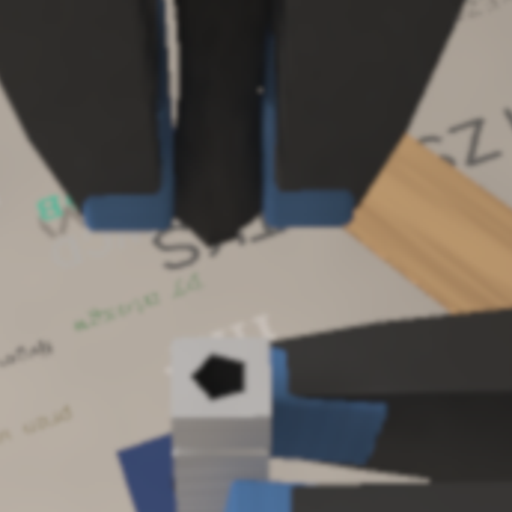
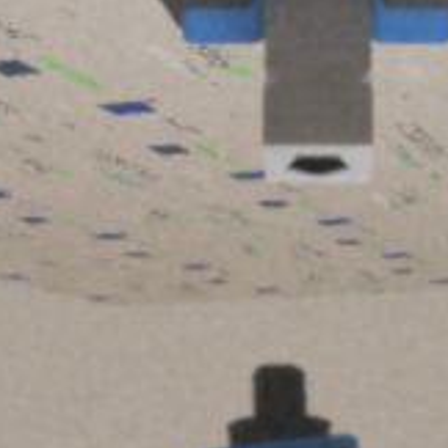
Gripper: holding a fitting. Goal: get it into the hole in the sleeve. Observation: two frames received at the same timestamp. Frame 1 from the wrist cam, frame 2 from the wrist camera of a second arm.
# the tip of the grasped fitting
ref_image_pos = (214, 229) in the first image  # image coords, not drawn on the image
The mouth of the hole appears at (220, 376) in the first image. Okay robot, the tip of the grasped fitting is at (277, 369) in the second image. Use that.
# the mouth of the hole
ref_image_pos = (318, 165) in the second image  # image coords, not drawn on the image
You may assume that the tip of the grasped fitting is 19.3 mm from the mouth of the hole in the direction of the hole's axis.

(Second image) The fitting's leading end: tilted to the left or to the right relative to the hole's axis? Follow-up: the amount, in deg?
2° left
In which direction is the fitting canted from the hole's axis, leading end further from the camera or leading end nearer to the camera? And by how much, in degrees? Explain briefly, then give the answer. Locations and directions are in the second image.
If it were straight, the fitting would be seen about 78° from end-on
It's seen about 76° from end-on
Its tail end leans 78 - 76 = 2° nearer to the camera, so its leading end points further from the camera
Answer: 2° further
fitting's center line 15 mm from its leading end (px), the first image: (218, 120)
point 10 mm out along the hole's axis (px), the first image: (219, 318)
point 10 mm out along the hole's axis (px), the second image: (318, 268)
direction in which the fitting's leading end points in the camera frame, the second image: [-0.03, -0.95, 0.32]
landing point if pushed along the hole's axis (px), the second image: (279, 166)
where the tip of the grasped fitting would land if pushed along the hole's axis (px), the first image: (217, 348)
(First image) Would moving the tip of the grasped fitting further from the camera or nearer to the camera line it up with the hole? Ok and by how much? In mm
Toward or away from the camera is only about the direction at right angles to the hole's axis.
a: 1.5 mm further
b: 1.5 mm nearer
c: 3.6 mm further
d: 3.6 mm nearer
d
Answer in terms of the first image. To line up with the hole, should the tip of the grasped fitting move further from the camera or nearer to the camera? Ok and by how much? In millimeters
3.6 mm nearer
